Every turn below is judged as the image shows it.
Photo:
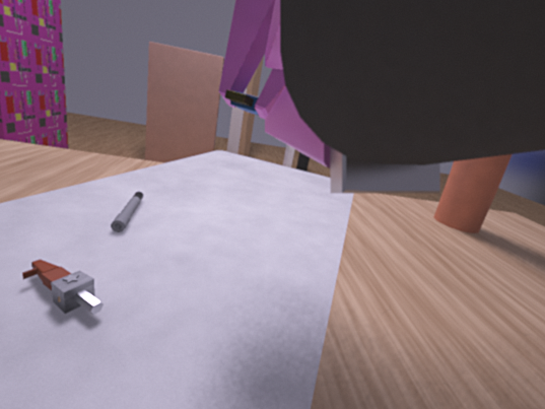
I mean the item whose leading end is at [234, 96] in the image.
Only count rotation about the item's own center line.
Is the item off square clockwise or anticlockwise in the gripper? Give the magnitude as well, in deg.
anticlockwise, 4.4°
